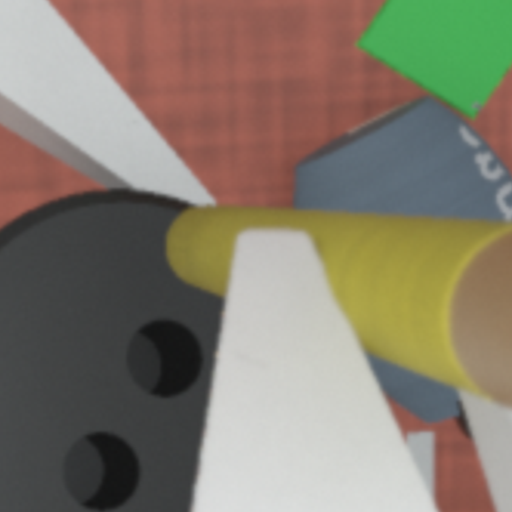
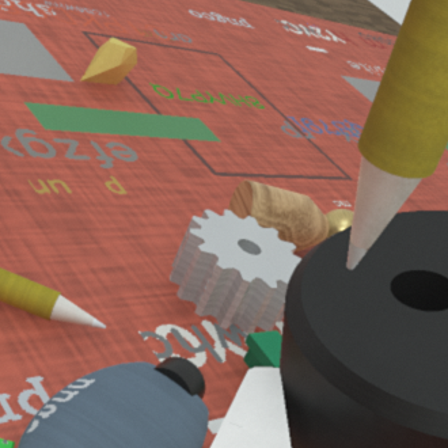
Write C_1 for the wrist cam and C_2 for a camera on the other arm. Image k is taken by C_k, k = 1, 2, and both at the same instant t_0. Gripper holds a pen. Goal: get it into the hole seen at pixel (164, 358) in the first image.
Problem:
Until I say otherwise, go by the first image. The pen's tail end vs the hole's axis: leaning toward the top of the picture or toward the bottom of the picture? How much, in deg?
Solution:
Down, 6°
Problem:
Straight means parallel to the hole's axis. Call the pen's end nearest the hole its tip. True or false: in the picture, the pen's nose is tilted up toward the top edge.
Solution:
True
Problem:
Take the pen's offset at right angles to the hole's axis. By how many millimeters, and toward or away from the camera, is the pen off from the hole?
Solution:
5.2 mm away from the camera.
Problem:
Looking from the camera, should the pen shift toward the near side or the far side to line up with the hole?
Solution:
Near side
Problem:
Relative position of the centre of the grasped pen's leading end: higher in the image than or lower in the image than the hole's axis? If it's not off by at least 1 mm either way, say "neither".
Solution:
Higher
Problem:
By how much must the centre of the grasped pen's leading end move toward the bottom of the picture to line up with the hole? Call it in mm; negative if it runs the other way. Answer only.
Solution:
13.3
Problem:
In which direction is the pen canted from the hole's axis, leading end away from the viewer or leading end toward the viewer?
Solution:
Away
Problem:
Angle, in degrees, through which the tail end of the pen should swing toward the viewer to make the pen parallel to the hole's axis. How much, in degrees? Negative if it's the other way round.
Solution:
-10
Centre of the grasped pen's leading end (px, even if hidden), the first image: [188, 241]
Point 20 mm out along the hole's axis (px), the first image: [208, 349]
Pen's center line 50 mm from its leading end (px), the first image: [257, 256]
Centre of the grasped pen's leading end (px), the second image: [350, 267]
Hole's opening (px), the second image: [424, 290]
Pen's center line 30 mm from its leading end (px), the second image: [441, 46]
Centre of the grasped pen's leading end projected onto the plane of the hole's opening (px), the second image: [342, 316]
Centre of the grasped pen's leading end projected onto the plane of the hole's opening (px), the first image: [170, 249]
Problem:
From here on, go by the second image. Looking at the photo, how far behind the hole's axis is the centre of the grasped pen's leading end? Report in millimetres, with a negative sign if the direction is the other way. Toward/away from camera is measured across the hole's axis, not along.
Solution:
-9.4
